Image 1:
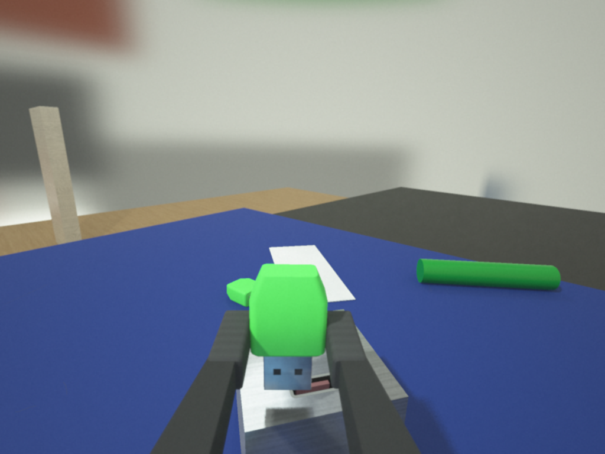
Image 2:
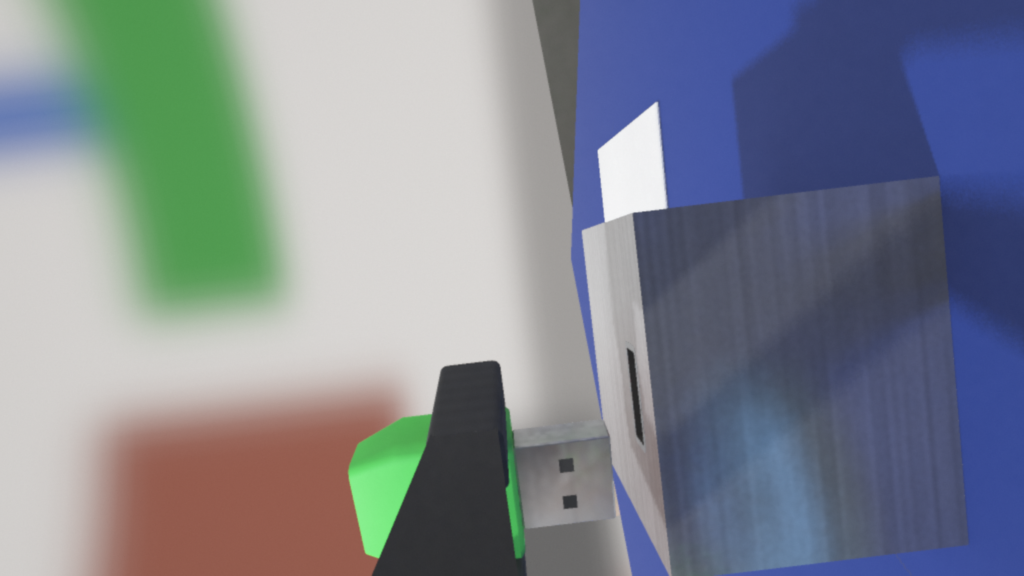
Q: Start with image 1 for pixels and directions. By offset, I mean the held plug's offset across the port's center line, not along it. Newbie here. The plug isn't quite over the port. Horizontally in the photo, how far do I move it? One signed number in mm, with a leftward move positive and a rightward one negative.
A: -7.0 mm
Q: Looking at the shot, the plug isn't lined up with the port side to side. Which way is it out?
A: Left
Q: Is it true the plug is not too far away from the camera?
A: Yes
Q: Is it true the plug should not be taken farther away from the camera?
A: No
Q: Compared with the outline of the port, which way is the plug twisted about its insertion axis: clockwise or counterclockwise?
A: It's twisted clockwise.
